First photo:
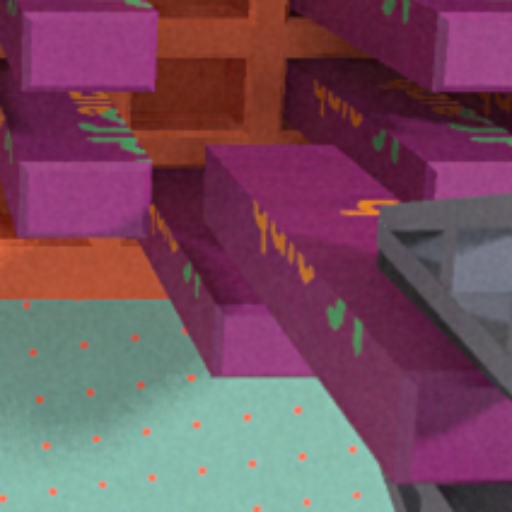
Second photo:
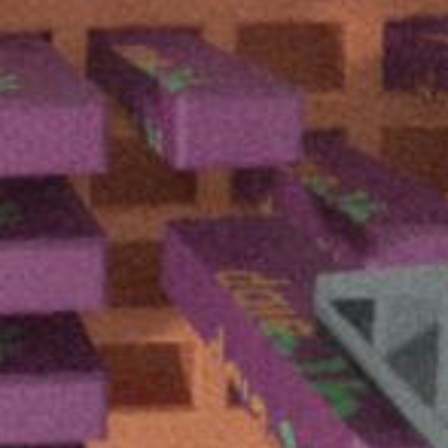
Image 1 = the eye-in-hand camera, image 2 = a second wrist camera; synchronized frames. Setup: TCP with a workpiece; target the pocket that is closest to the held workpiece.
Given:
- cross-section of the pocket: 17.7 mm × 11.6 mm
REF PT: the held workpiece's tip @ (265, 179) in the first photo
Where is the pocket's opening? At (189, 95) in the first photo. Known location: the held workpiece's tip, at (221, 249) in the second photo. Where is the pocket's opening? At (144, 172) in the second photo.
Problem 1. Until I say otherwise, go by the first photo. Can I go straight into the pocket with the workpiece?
Yes. It's lined up and straight, so push it straight in.
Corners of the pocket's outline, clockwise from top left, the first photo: (133, 58), (248, 58), (244, 131), (130, 131)
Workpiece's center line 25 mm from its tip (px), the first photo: (328, 246)
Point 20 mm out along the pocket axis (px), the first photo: (219, 128)
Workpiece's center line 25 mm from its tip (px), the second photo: (282, 313)
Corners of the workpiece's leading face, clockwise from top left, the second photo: (170, 224), (273, 220), (272, 275), (169, 278)
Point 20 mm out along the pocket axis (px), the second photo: (173, 202)
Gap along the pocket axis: 44.7 mm
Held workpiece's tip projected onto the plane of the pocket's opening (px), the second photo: (146, 172)
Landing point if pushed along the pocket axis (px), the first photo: (187, 95)
